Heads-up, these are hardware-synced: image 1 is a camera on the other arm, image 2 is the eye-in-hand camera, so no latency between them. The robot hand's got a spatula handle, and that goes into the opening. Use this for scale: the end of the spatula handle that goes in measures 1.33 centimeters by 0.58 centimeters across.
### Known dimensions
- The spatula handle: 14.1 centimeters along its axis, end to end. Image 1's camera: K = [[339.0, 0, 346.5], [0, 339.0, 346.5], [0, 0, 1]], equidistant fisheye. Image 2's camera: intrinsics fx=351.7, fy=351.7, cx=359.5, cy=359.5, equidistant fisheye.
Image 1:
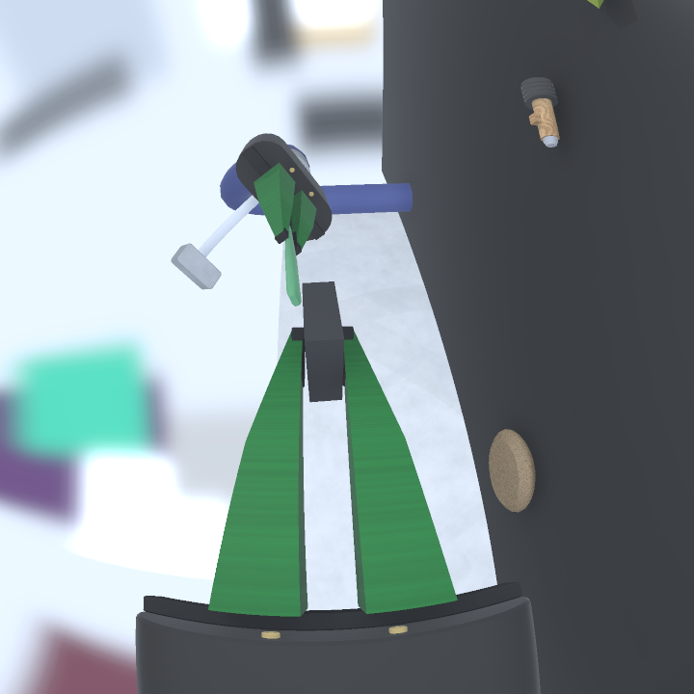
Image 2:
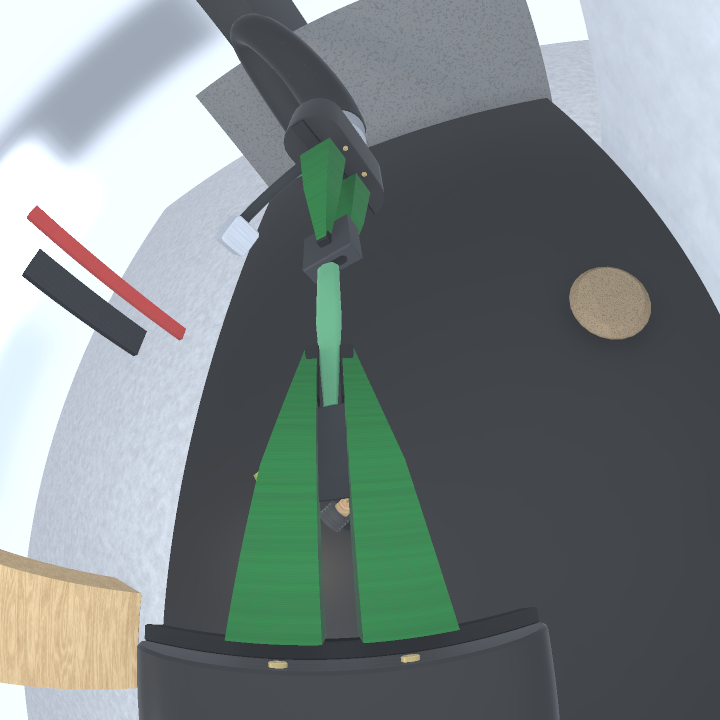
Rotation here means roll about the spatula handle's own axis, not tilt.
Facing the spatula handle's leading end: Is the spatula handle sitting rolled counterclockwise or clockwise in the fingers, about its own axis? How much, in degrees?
17° clockwise
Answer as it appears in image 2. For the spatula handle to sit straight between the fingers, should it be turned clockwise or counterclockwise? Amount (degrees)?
17° clockwise
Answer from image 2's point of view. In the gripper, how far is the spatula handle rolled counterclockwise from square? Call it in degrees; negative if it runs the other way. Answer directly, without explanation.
17
